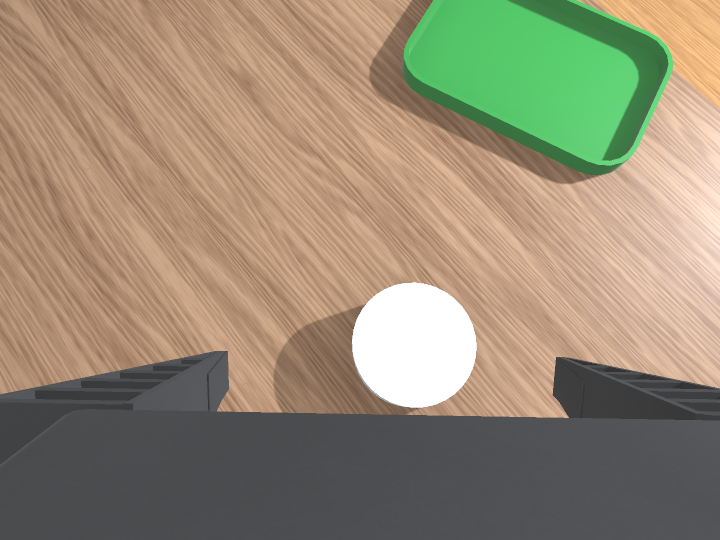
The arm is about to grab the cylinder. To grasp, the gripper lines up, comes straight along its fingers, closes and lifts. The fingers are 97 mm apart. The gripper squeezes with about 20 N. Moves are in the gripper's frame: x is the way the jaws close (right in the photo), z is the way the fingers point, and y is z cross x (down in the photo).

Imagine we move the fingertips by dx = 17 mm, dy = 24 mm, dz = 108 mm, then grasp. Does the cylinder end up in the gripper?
Yes.

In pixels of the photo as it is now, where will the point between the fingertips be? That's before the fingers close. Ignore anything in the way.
(410, 340)

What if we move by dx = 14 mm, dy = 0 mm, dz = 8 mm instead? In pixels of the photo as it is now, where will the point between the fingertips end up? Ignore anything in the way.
(433, 363)

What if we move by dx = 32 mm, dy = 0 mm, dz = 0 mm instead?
(498, 375)

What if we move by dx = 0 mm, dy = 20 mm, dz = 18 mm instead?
(386, 408)
